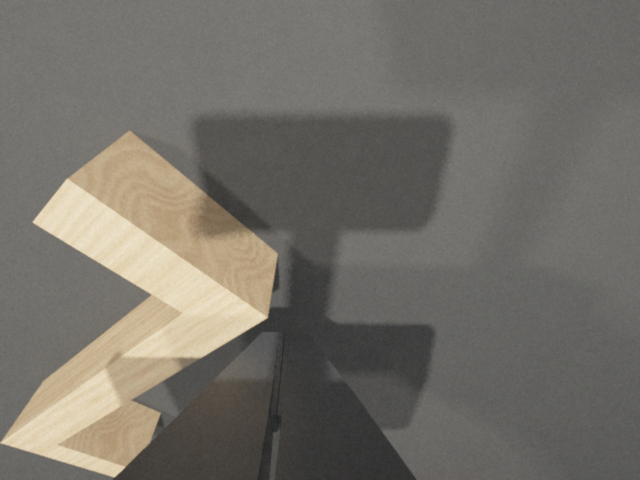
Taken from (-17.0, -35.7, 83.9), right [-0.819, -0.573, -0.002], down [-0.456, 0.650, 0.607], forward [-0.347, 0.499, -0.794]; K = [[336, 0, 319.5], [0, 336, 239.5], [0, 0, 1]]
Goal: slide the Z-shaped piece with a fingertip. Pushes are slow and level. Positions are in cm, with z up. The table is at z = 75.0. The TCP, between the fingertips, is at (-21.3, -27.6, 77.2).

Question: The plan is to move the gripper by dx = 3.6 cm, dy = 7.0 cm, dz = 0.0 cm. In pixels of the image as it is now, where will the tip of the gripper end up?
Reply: (113, 396)

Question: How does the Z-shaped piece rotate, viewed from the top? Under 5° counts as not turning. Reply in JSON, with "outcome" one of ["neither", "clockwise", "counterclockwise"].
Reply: {"outcome": "neither"}
